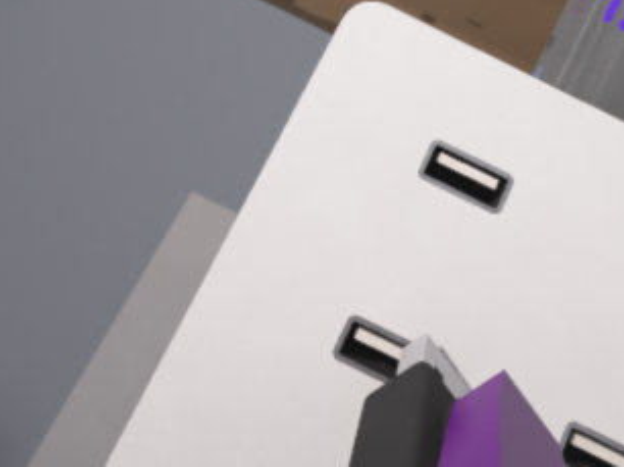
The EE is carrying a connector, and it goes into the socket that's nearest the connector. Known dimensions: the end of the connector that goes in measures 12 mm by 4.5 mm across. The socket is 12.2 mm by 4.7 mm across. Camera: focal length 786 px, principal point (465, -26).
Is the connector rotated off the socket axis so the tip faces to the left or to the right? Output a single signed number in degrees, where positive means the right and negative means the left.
8.6
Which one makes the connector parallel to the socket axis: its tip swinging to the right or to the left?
Left
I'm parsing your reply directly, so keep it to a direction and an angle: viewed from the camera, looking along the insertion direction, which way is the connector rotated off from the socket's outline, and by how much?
clockwise 28.3°
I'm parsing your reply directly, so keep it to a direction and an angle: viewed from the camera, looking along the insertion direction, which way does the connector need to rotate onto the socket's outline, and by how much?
counterclockwise 28.3°
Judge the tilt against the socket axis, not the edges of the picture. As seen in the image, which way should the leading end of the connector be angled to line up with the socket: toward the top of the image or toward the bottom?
bottom
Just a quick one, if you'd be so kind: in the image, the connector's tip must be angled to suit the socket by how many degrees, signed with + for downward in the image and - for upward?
+18.7°
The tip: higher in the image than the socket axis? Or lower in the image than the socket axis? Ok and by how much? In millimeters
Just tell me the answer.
2.2 mm lower
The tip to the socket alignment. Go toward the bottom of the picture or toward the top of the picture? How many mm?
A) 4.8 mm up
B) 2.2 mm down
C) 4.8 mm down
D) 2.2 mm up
D
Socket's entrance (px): (384, 355)
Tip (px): (438, 374)
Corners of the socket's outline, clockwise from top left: (353, 319), (431, 358), (416, 392), (337, 353)
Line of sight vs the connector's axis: 31.8 degrees
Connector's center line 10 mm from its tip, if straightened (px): (447, 394)
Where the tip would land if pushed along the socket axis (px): (437, 371)
